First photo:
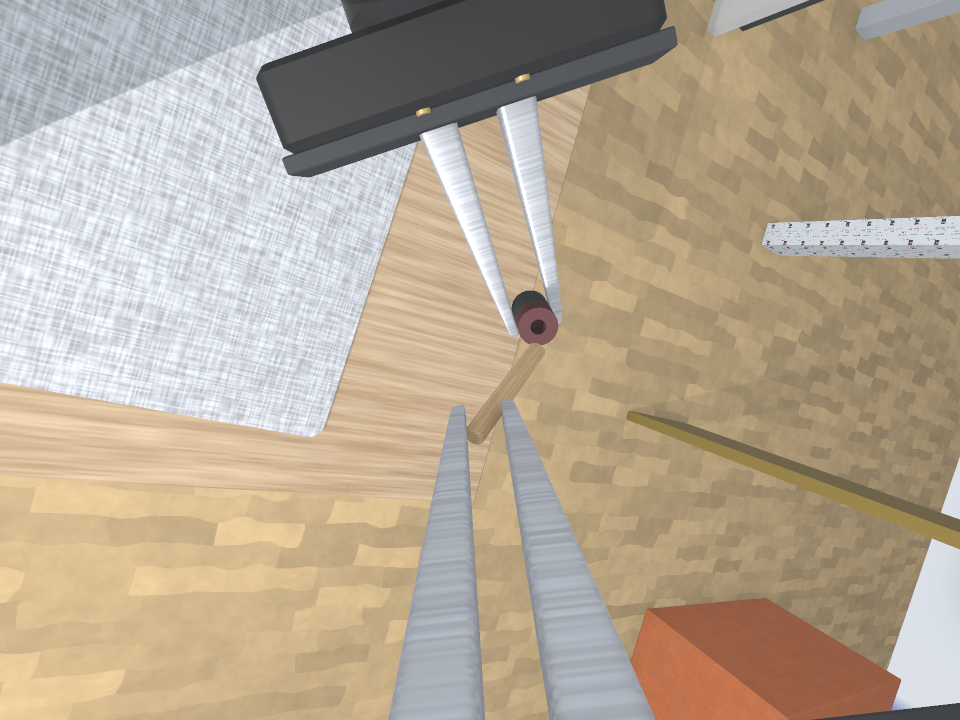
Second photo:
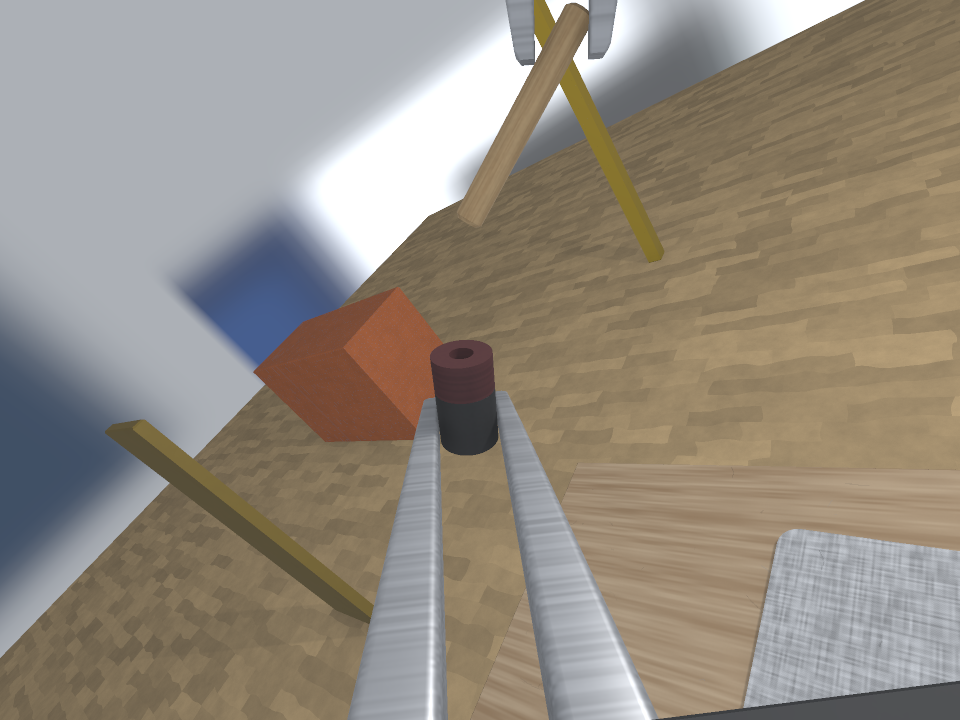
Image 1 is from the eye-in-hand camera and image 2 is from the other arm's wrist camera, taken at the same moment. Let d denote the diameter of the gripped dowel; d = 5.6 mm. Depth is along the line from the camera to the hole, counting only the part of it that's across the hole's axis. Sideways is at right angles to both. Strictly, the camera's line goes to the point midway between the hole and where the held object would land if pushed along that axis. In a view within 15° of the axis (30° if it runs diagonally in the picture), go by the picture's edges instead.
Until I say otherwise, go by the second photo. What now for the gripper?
Tilt the gripped dowel's back end 34 degrees to the left and 7 degrees toward the viewer, pivoting on its leading end. Move the gripped dowel 4 mm to the left and 5 mm away from the viewer. Then slide it straight in.

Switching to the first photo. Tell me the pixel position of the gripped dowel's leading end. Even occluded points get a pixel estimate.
(537, 349)

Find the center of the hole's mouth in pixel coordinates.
(538, 327)

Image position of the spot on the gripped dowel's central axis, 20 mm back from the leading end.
(509, 388)

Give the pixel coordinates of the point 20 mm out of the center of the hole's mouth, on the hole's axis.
(547, 347)

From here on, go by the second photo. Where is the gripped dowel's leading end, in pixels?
(467, 222)

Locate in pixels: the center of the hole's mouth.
(461, 353)

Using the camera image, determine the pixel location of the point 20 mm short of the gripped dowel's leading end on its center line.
(519, 125)

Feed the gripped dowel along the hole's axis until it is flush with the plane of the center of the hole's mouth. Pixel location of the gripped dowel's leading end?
(478, 361)

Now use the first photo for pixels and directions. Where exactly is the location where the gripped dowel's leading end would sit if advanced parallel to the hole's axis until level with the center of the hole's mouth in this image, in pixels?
(525, 317)

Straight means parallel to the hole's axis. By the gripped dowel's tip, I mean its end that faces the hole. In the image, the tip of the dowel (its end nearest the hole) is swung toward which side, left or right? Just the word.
right

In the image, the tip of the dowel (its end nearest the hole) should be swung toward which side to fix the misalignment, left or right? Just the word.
left
